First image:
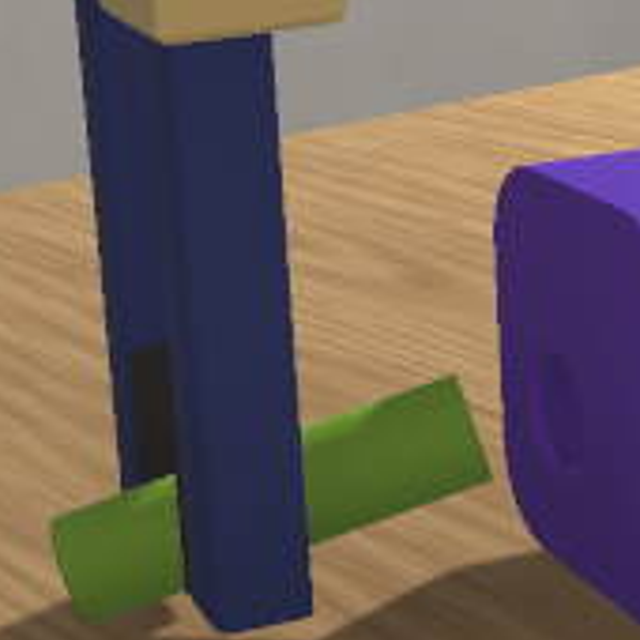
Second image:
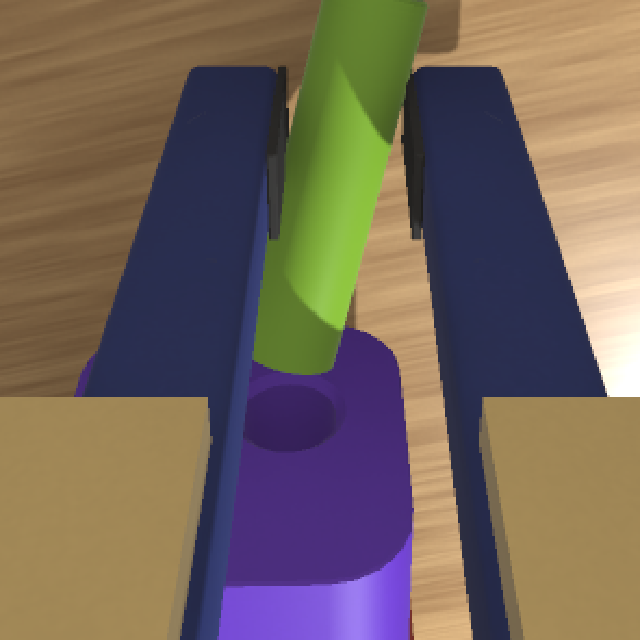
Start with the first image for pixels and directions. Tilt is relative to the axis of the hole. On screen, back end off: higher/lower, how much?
Lower, 9°
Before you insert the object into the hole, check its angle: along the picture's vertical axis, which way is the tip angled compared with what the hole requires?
Up
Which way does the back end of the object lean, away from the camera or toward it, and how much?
Away from the camera, 19 degrees.
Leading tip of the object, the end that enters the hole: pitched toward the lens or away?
Toward the lens
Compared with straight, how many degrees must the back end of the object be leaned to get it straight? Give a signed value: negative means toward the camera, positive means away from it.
-19°
